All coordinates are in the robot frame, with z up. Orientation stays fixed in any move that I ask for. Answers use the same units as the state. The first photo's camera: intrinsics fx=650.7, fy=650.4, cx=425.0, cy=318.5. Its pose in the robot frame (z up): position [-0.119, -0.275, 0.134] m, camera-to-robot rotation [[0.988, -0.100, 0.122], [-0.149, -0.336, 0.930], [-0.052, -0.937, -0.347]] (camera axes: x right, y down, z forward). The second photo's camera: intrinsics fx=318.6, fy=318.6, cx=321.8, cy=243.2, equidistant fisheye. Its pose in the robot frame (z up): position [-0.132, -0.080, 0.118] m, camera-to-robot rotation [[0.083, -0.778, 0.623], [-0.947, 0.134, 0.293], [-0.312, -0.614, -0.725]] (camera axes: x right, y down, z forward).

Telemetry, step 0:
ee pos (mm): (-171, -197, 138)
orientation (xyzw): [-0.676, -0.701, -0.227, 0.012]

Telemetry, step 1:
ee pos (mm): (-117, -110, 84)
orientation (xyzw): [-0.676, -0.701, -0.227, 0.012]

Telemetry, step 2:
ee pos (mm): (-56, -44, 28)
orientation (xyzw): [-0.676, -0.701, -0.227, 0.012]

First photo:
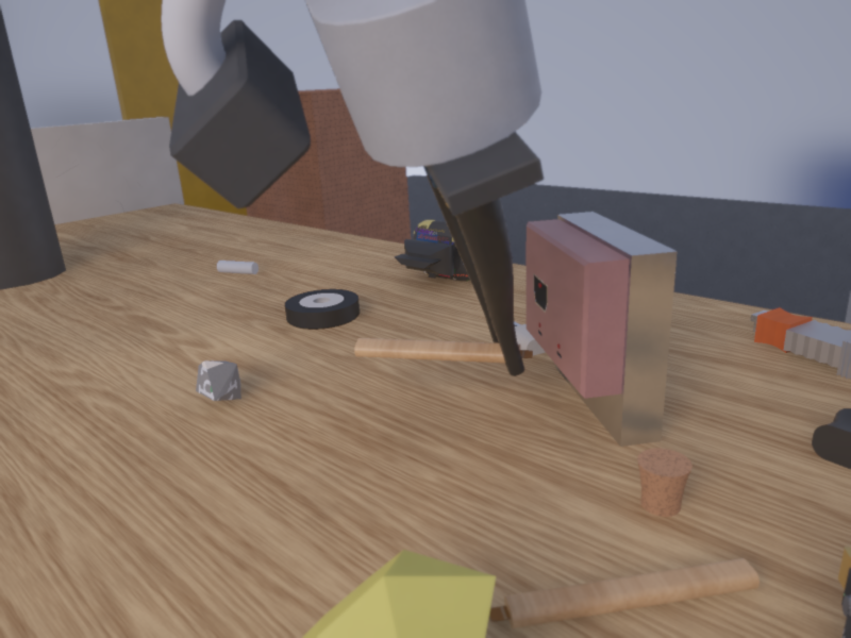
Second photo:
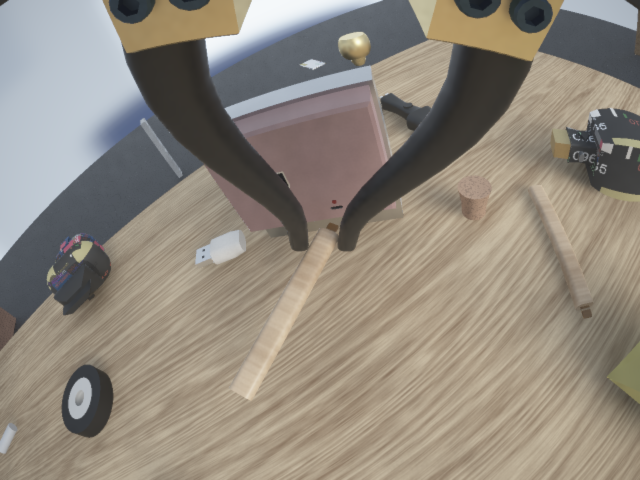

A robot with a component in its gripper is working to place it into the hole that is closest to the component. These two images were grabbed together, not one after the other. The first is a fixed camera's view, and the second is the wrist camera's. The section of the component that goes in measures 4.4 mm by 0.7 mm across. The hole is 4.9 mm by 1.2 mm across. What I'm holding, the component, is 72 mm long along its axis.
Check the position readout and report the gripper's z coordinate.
28 mm
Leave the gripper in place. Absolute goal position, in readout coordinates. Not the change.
(-56, -44, 28)
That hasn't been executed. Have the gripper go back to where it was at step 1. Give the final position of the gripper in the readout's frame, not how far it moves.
(-117, -110, 84)
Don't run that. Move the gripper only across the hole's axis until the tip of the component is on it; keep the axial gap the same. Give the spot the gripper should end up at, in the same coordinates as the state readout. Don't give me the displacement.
(-56, -44, 27)
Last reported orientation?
[-0.676, -0.701, -0.227, 0.012]
